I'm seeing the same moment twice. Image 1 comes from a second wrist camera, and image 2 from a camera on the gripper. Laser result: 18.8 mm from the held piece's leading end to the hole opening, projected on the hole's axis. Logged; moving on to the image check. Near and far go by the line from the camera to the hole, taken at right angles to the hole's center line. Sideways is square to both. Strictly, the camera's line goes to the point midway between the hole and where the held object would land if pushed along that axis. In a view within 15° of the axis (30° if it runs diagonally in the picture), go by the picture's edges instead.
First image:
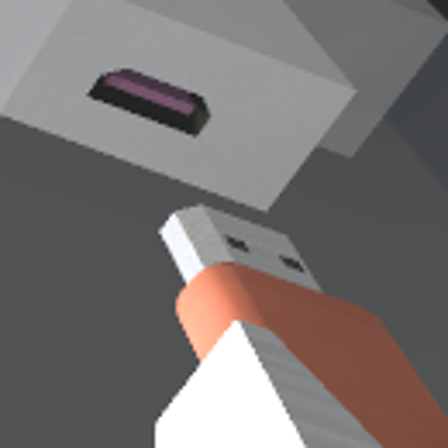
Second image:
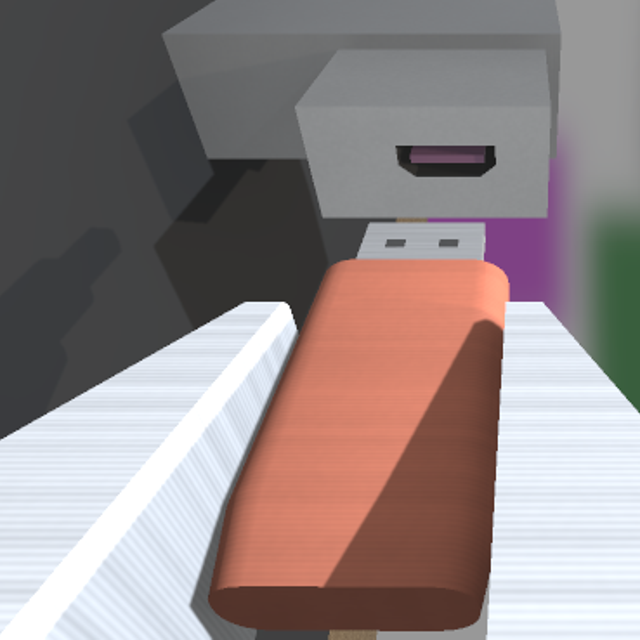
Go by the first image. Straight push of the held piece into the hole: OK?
Yes. It's lined up and straight, so slide it straight in.
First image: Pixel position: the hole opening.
(153, 99)
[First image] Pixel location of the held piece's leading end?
(231, 234)
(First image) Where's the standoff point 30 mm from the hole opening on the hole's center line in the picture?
(288, 334)
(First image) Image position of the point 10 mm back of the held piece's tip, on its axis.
(283, 324)
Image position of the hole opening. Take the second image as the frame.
(446, 161)
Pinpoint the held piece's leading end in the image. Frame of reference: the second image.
(429, 236)
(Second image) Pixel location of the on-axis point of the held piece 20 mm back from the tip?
(401, 362)
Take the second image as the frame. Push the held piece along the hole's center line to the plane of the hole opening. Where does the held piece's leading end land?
(445, 160)
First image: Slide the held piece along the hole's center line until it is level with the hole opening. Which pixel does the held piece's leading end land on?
(154, 101)
